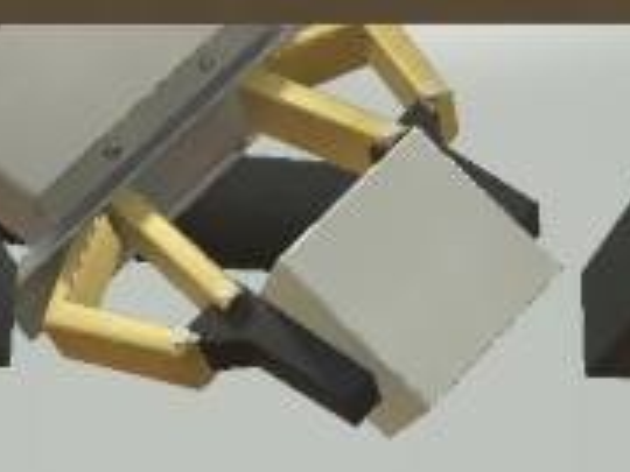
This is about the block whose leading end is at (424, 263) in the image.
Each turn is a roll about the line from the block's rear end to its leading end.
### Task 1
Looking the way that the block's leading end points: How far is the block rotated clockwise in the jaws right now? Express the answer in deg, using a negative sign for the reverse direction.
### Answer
0
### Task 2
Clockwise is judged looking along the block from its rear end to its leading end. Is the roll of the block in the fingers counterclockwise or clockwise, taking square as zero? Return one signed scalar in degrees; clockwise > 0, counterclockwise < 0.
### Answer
0
